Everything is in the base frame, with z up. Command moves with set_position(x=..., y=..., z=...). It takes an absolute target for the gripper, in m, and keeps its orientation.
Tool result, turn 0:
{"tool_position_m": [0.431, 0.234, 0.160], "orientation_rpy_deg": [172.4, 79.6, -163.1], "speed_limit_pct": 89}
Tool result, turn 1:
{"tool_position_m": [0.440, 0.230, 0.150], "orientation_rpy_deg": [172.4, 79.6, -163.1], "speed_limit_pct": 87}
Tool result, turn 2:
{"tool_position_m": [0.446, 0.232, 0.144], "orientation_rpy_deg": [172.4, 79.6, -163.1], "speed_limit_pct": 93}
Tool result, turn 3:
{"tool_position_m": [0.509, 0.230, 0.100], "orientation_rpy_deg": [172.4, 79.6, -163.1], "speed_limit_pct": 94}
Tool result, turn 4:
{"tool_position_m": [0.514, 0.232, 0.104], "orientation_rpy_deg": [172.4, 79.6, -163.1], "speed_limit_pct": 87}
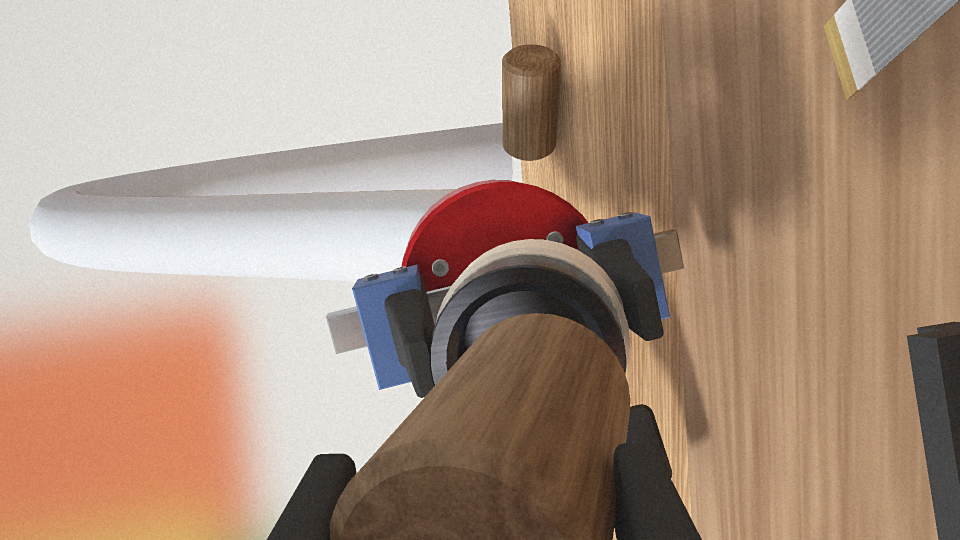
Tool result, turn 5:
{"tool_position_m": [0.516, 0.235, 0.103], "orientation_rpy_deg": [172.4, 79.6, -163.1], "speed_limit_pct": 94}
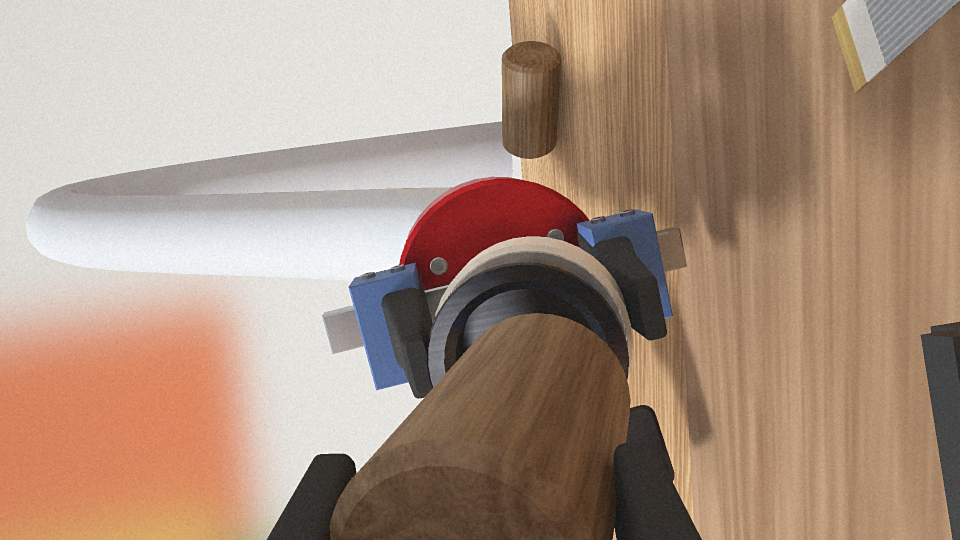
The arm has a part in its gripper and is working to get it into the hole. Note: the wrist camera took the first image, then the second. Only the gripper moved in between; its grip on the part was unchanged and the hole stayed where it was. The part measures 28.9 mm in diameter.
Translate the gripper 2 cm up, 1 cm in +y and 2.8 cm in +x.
set_position(x=0.544, y=0.245, z=0.123)
